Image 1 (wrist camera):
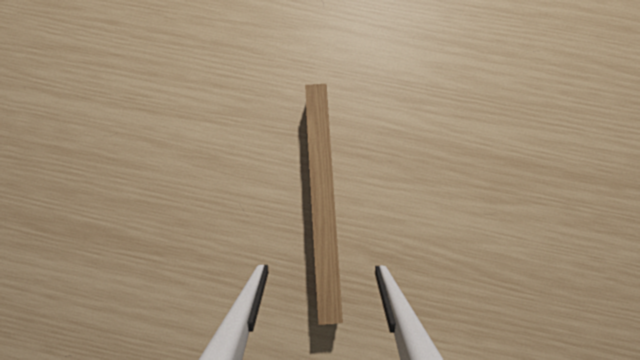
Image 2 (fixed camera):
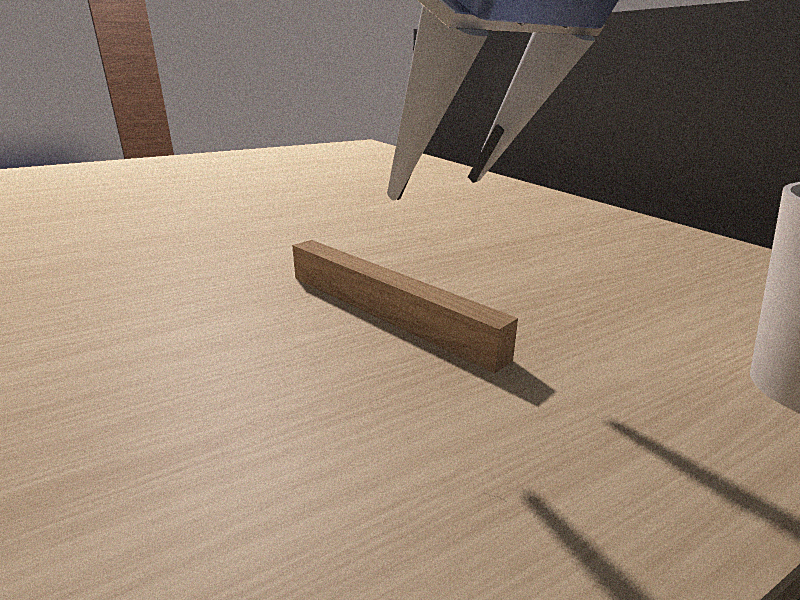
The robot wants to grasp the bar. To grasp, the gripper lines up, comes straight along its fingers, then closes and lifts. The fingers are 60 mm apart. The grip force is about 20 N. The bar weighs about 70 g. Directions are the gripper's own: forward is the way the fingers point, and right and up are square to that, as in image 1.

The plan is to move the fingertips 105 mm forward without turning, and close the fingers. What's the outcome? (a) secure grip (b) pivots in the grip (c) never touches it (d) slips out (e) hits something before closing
a
